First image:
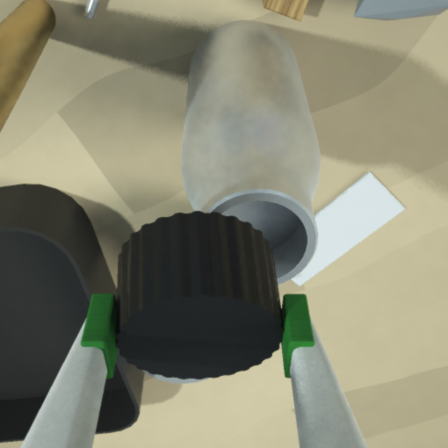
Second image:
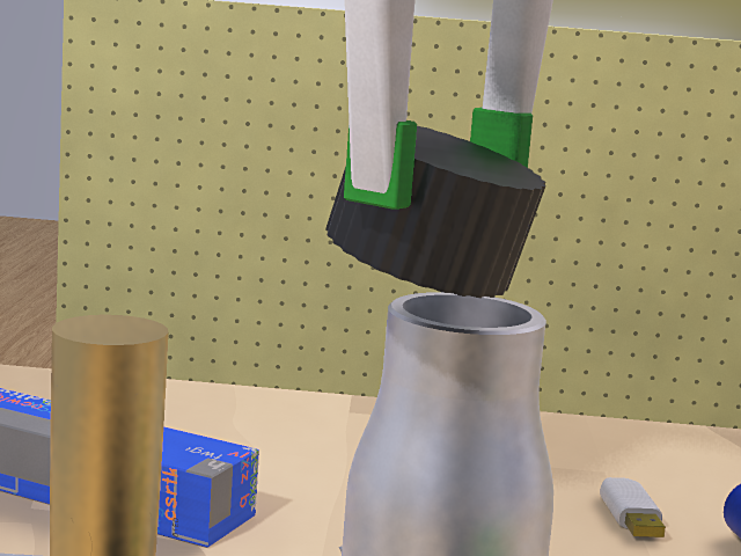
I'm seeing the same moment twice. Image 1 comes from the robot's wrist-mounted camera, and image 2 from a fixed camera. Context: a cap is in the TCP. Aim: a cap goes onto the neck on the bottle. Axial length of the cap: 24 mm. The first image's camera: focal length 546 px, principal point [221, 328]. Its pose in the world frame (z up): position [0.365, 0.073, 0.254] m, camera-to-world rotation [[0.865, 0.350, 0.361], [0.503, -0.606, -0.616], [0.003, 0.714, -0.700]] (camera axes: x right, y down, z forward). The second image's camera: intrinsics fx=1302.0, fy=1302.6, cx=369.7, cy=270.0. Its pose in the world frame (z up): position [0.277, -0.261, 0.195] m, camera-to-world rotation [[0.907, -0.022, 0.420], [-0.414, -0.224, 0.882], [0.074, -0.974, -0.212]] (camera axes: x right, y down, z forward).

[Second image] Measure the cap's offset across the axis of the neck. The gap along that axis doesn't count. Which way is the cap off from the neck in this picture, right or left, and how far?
Left, 12.2 mm
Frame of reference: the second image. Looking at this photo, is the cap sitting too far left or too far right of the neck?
It's sitting too far left.
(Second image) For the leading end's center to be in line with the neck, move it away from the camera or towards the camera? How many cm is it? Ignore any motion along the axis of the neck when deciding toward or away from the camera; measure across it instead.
1.29 cm away
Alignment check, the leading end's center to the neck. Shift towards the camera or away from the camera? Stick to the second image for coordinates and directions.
Away
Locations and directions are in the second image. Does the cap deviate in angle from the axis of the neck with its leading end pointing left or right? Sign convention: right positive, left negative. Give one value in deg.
-14
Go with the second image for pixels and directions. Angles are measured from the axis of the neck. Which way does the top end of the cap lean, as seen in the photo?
Right
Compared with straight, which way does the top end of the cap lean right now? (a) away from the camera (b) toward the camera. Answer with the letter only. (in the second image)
b
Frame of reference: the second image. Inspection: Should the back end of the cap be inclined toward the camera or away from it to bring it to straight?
The back end should be inclined 4° away from the camera.
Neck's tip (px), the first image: [256, 244]
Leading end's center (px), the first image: [196, 264]
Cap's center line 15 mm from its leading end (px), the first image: [198, 310]
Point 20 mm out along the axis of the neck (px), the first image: [260, 289]
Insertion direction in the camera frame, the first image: [0.00, -0.71, 0.70]
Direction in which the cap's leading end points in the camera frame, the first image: [-0.07, -0.86, 0.51]
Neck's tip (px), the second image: [467, 310]
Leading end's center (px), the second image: [417, 257]
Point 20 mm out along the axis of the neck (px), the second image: [474, 225]
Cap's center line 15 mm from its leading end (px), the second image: [438, 193]
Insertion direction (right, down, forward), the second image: [-0.07, 0.97, 0.21]
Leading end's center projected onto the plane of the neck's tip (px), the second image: [412, 319]
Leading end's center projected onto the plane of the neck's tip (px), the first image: [197, 234]
